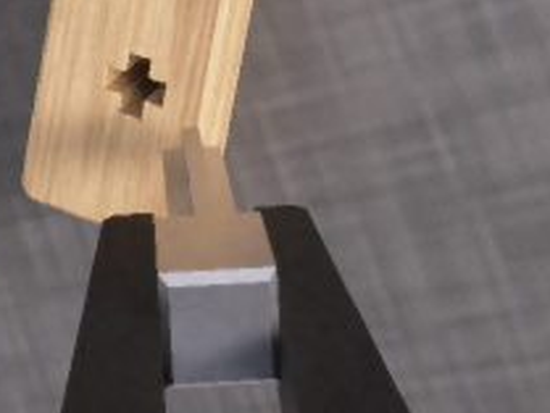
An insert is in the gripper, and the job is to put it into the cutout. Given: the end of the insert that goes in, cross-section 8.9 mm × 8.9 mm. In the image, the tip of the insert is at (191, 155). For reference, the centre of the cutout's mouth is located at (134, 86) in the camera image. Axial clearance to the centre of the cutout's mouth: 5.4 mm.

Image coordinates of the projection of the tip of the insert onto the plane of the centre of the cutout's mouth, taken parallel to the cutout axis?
(201, 142)

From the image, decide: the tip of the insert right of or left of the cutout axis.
Right

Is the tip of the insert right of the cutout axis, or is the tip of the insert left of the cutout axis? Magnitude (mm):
Right, 11 mm

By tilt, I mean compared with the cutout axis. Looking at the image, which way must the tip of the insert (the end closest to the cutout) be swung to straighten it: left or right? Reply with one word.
right

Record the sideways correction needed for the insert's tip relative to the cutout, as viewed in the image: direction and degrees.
Right, 21°

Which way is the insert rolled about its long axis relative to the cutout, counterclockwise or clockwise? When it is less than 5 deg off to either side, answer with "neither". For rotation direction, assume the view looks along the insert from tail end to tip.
Counterclockwise

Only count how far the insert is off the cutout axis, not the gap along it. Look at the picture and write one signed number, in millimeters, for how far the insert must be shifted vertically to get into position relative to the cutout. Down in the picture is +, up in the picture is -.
-8 mm
